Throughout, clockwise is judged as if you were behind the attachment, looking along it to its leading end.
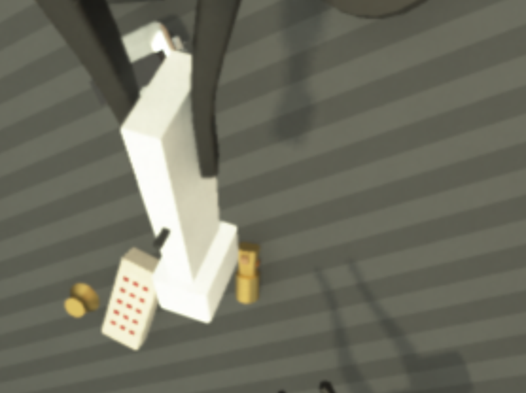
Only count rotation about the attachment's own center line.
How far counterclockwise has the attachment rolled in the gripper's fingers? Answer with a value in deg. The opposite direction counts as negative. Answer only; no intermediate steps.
-20
